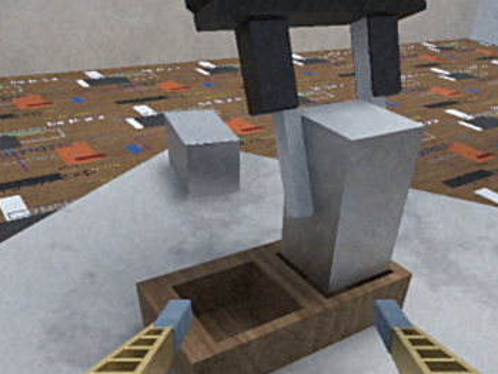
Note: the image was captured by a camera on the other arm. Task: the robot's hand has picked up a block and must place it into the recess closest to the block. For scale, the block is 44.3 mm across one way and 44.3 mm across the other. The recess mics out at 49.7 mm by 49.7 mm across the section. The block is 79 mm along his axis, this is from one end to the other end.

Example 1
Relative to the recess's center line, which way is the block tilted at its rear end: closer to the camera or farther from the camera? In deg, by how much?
0°

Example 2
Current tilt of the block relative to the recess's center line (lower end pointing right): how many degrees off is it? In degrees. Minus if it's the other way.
0

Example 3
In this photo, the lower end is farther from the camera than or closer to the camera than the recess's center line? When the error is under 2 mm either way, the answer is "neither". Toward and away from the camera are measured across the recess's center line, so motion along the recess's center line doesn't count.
neither
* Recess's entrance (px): [333, 263]
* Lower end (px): [333, 261]
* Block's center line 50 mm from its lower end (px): [346, 178]
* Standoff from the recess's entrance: 1.0 mm
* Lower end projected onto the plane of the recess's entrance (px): [333, 263]
